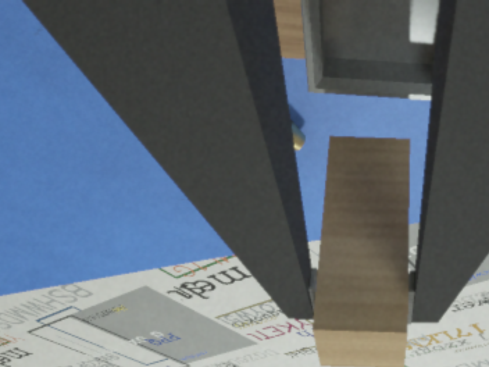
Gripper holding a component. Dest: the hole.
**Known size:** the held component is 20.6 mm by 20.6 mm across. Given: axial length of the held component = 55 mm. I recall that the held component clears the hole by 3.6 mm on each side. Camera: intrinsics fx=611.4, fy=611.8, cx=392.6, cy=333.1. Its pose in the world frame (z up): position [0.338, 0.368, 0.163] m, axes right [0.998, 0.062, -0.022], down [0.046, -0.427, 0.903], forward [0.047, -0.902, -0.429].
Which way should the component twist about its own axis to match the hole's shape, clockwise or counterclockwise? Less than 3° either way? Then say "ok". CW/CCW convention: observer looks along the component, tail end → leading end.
ok
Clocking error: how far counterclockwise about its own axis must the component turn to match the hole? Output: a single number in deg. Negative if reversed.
-2
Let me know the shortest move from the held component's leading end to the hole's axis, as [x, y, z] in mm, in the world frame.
[0.8, 29.8, 0.0]
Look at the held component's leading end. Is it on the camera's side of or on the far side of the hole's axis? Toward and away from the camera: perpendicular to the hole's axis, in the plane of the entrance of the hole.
far side
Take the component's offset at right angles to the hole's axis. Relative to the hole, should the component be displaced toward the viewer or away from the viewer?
Toward the viewer
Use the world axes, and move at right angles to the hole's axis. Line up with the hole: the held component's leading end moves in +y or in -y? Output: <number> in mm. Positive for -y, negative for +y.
-30
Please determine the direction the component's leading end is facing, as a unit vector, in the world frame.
[0.00, 0.00, -1.00]
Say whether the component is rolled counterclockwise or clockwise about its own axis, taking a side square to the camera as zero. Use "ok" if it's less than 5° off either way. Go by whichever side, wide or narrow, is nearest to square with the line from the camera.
ok
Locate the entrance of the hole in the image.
x=379, y=39
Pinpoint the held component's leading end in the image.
x=370, y=164
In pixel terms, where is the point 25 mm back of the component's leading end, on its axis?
x=366, y=242
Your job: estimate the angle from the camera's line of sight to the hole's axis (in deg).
39
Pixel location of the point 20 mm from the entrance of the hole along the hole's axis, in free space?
x=376, y=102
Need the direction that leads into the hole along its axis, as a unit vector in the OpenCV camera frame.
[0.02, -0.90, 0.43]
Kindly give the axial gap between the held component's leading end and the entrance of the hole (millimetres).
12
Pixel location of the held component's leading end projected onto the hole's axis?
x=377, y=75
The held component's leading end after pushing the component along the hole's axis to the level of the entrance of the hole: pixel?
x=371, y=131
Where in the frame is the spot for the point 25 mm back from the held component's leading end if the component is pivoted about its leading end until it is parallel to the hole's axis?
x=366, y=242
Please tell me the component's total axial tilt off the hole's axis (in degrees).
0
